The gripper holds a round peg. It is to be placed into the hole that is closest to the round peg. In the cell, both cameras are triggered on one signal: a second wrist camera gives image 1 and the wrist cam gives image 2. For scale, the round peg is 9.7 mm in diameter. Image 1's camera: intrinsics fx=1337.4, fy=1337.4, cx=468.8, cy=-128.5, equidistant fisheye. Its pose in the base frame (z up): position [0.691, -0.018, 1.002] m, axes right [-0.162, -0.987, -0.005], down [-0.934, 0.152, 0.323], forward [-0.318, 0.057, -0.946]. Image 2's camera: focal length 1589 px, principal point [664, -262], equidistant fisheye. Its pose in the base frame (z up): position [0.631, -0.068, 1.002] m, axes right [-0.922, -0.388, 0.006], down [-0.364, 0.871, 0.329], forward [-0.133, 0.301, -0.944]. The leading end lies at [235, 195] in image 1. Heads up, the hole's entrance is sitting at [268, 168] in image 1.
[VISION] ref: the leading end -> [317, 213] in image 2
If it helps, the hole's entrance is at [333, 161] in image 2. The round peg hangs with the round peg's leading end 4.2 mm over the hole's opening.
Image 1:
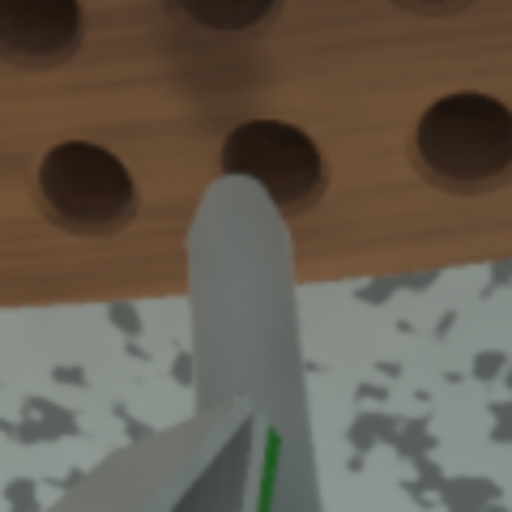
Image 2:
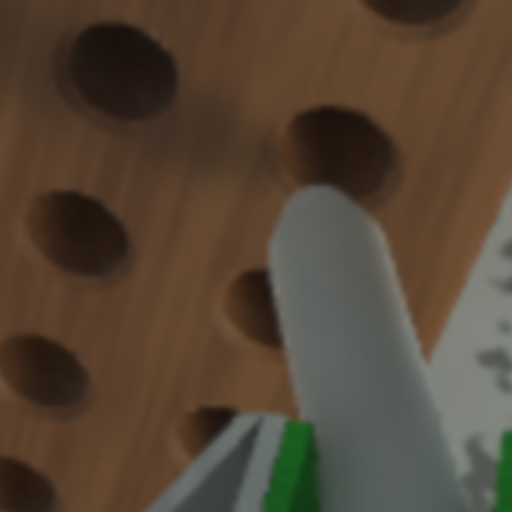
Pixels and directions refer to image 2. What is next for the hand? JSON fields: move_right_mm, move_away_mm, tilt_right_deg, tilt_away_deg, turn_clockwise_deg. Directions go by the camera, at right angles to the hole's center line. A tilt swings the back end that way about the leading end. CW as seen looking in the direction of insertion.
{"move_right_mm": 0.0, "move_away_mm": -2.8, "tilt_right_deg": -17, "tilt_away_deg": 7, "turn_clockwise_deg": 0}
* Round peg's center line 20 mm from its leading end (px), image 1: [247, 364]
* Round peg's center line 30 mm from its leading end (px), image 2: [378, 449]
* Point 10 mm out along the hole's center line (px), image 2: [312, 229]
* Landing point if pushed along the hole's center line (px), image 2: [326, 185]
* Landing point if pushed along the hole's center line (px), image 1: [242, 172]
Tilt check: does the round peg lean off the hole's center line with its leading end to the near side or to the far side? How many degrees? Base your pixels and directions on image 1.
Near side, 11 deg
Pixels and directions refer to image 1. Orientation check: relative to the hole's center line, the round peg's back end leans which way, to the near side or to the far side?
Far side
